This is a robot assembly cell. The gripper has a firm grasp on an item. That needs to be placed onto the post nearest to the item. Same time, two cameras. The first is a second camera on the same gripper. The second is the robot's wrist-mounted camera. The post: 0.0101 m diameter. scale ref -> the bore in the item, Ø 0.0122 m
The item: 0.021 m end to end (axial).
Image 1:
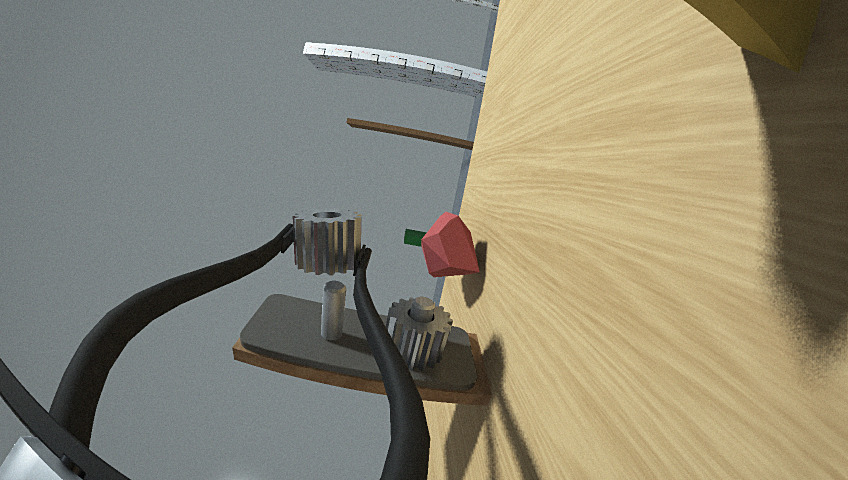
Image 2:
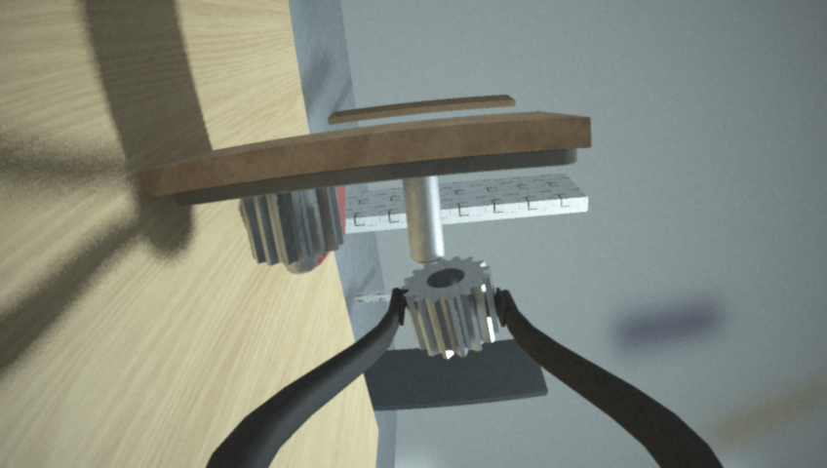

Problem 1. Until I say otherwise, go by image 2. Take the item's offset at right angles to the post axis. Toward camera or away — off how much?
3 mm away from the camera.
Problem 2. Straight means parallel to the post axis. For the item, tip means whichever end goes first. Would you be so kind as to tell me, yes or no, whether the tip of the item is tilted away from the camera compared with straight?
No
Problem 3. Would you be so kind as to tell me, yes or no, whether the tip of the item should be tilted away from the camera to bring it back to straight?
Yes
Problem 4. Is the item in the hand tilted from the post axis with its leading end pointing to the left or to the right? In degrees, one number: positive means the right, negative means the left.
-7.5
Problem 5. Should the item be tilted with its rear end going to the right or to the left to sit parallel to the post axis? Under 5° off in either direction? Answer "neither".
left
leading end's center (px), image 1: [328, 262]
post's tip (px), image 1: [335, 285]
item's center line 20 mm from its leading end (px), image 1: [327, 216]
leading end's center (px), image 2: [445, 277]
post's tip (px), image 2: [427, 258]
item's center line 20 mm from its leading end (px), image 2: [457, 329]
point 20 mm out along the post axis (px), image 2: [433, 317]
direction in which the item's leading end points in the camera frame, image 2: [-0.23, -0.90, -0.36]
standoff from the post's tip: 8 mm
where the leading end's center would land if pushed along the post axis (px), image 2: [443, 253]
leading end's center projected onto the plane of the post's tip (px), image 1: [326, 279]
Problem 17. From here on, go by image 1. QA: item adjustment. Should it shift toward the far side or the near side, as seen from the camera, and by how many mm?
Near side, 4 mm
